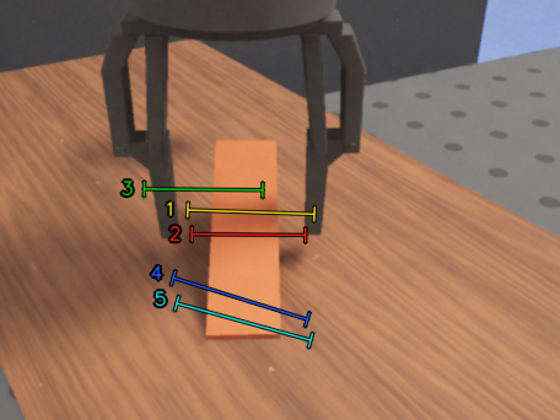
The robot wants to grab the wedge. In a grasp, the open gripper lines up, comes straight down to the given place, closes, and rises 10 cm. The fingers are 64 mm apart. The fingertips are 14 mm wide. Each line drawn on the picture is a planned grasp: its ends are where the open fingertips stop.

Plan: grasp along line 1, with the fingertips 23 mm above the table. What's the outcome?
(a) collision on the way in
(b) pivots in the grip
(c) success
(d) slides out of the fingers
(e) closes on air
c
